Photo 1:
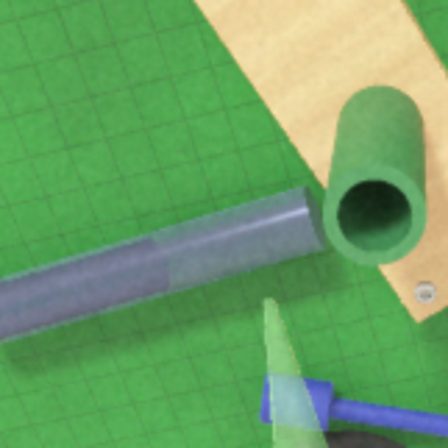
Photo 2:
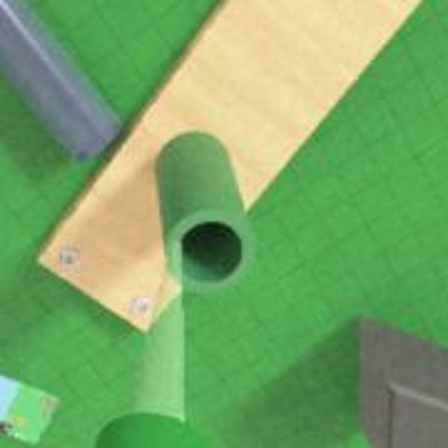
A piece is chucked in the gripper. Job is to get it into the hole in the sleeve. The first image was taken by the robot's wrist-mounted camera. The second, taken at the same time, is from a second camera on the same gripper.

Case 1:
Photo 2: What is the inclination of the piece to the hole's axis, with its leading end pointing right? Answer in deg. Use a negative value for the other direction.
10
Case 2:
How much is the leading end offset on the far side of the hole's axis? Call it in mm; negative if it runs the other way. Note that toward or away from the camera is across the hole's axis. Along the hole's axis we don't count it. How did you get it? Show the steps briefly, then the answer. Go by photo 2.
Photo 2: leading end at [176, 245], hole at [210, 252]
Photo 1: leading end at [269, 303], hole at [374, 216]
Let g be the gap along the axis, d the offset away from photo 2's camera, and s the offset to the right in photo 2
s ≈ -5.7 mm
In photo 2 it looks -2.5 mm out along the axis: 0.4 g + 0.91 d + 0.03 s = -2.5
In photo 1 it looks -15.0 mm across the axis (right is positive): 1.0 d + 0.08 s = -15.0
Solving: g = 27.3 mm, d = -14.5 mm
Answer: -14.5
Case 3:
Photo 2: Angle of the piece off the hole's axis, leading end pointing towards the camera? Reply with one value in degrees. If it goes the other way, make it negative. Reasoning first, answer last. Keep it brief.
Leading end at [176, 245]
30 mm back along its center line: [160, 372]
If it were straight, that would be at [188, 328]
The difference has a component of 42.8 px farther from the camera
At about 6.05 px/mm, that's 42.8 / 6.05 = 7.1 mm
Its tail end leans asin(7.1 / 30) = 14° that way, so its leading end points closer to the camera
Answer: 14
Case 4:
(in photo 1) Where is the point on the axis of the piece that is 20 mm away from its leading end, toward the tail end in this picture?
[287, 388]
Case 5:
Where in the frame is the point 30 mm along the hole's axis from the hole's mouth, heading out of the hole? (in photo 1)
[369, 290]
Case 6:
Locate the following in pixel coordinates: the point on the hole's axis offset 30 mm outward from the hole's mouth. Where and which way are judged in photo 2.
[224, 323]
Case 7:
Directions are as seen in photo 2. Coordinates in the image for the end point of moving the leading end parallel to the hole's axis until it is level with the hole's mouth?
[167, 186]
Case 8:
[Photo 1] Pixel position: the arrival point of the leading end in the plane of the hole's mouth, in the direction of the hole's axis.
[284, 235]
